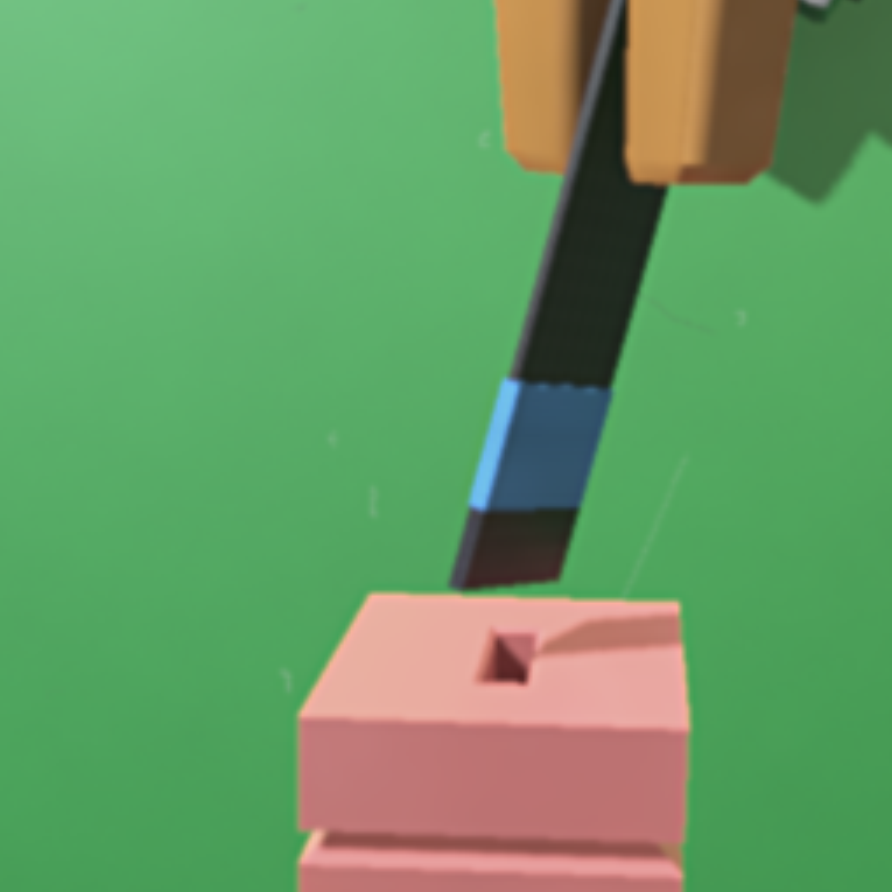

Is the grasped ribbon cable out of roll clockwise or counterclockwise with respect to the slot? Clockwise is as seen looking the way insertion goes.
clockwise

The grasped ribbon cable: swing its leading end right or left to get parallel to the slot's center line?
right

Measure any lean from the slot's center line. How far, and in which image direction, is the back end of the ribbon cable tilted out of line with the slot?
14.2° to the right

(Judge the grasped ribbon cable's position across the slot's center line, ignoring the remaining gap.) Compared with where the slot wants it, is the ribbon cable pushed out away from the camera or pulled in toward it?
Pushed out

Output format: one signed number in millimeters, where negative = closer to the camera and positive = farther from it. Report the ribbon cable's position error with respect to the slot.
2.3

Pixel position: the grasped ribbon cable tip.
x=505, y=584

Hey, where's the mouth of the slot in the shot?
x=510, y=653

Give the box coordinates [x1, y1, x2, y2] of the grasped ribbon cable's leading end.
[447, 577, 559, 592]

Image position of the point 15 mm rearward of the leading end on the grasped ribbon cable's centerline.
x=590, y=283

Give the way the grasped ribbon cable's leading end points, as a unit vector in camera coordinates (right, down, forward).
[-0.27, 0.94, 0.19]

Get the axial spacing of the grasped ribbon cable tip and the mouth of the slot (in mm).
2.9 mm

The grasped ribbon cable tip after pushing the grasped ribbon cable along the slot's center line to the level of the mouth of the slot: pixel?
x=504, y=643
